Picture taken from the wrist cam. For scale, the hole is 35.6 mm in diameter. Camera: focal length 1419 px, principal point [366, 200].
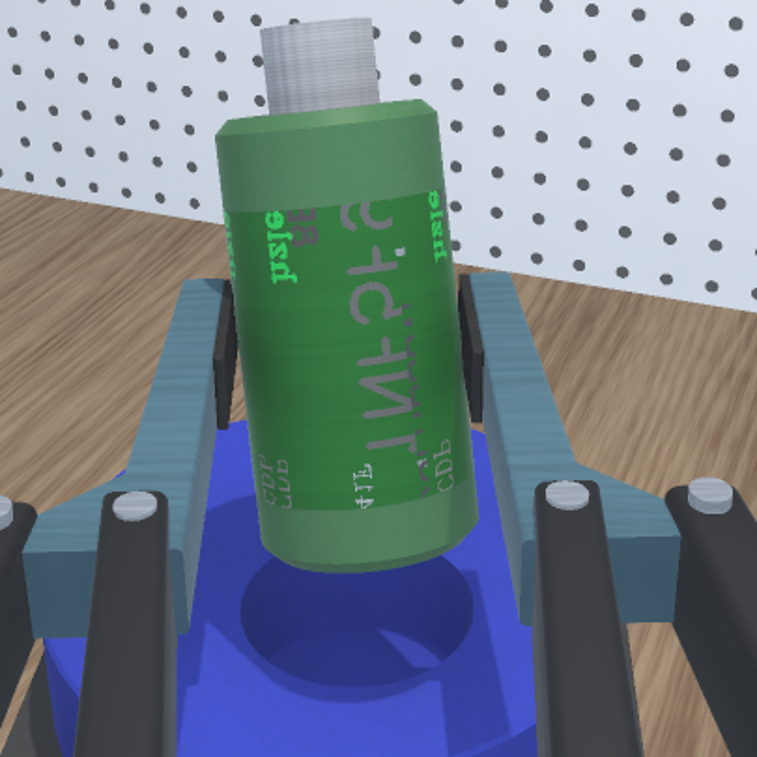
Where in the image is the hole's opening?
[356, 604]
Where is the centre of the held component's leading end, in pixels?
[371, 539]
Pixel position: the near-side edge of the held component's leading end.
[369, 571]
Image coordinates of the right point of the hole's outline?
[473, 602]
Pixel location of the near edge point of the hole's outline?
[357, 687]
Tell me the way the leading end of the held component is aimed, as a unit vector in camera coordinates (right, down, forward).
[0.11, 0.99, 0.08]
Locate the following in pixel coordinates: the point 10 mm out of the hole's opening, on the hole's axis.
[355, 550]
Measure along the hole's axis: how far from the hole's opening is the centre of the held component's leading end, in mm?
16 mm
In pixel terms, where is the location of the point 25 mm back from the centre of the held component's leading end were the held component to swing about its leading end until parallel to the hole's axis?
[369, 389]
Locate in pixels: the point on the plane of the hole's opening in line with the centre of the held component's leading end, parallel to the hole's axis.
[372, 627]
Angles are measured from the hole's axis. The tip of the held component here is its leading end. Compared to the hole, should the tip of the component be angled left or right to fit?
Left.
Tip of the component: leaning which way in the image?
Right
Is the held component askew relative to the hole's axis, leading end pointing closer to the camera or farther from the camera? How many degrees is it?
19 degrees closer
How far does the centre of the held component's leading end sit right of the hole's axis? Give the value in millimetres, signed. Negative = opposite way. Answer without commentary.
2
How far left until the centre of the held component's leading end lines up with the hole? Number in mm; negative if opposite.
2
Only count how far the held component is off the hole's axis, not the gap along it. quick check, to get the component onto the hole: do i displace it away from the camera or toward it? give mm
away from the camera, 5 mm
